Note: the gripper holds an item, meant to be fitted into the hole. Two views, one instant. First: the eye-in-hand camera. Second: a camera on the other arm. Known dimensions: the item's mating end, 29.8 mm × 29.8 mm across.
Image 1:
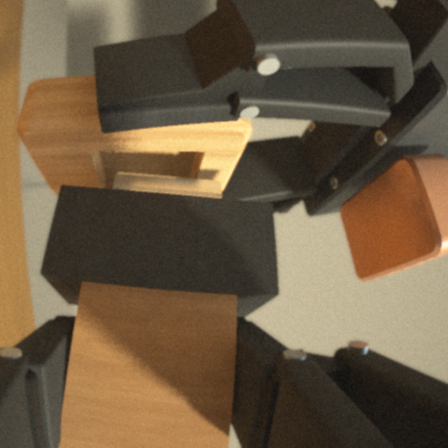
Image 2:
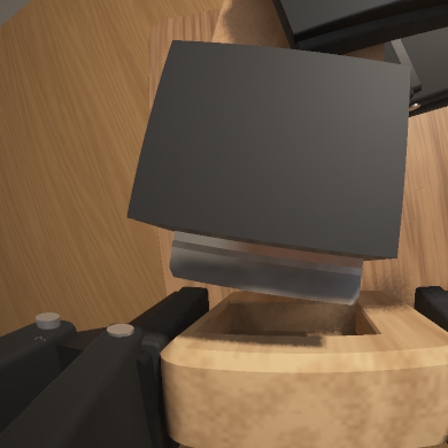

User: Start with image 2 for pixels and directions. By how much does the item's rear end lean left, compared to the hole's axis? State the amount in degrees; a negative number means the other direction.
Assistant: -8.1
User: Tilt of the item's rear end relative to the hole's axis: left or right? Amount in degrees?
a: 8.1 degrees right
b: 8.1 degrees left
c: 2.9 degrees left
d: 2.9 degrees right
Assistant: a
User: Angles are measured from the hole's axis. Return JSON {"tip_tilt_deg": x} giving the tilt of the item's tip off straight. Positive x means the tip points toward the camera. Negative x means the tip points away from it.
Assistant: {"tip_tilt_deg": 4.5}
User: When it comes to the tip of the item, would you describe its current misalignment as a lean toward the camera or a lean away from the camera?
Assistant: Toward
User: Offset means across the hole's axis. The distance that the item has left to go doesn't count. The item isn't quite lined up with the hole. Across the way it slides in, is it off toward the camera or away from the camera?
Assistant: toward
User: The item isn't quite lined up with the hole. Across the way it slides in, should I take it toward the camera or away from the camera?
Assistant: away
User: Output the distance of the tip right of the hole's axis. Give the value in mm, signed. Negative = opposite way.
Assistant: -4.3
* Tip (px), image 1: (165, 201)
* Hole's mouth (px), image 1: (147, 176)
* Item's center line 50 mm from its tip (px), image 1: (151, 364)
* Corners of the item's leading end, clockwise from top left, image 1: (118, 172), (218, 180), (202, 225), (123, 218)
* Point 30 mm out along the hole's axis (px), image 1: (146, 271)
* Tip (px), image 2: (268, 287)
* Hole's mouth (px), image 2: (290, 315)
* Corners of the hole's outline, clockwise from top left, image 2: (197, 331), (230, 301), (355, 301), (378, 333)
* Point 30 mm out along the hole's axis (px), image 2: (290, 171)
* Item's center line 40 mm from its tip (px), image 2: (298, 92)
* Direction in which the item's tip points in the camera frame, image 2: [-0.14, 0.96, -0.22]
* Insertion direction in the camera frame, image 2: [0.00, 0.99, -0.14]
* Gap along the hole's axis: 6.8 mm
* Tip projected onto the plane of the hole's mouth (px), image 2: (268, 322)
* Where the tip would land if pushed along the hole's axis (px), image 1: (165, 182)
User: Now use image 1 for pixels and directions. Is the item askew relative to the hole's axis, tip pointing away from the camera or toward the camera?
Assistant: Away
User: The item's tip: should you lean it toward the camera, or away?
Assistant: toward
